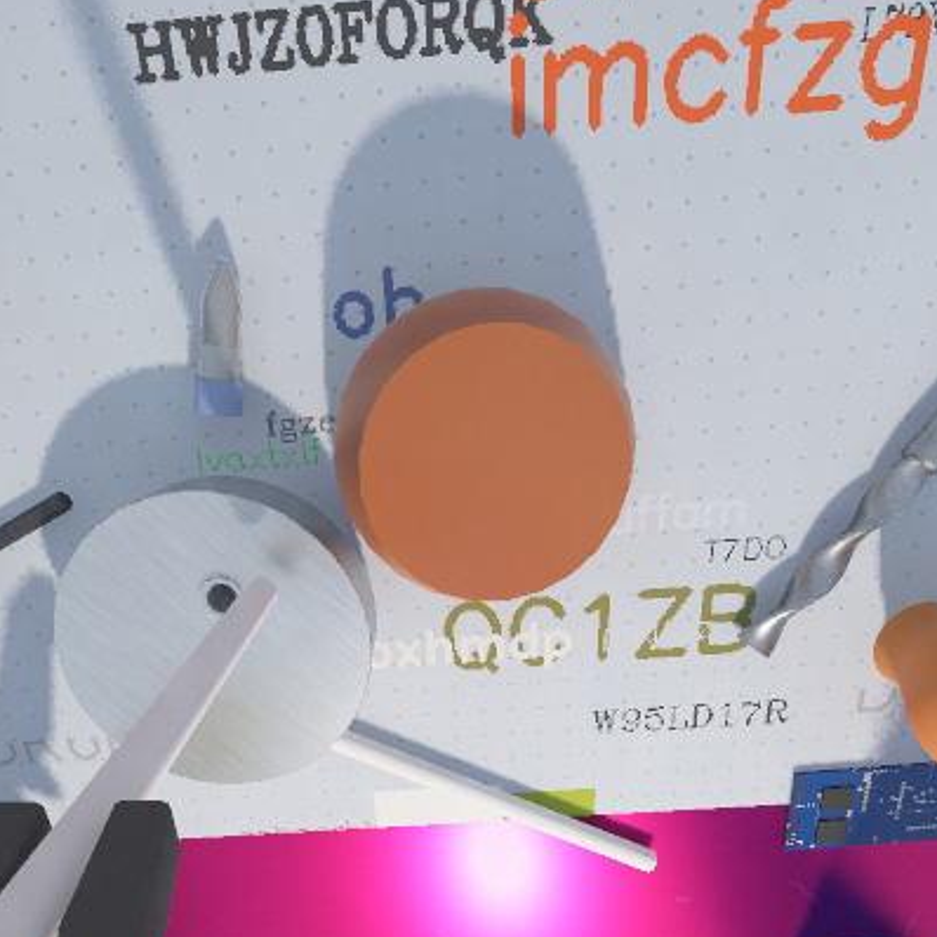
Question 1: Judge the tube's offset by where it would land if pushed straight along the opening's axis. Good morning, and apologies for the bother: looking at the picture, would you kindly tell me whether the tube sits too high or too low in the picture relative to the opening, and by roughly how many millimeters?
Too high, by 6.7 mm
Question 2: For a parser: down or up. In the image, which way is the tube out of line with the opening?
up
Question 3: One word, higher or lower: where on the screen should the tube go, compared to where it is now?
lower
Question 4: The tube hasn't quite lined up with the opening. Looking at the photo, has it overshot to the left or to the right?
It has overshot to the right.
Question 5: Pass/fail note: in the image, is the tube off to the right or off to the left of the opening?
Off to the right
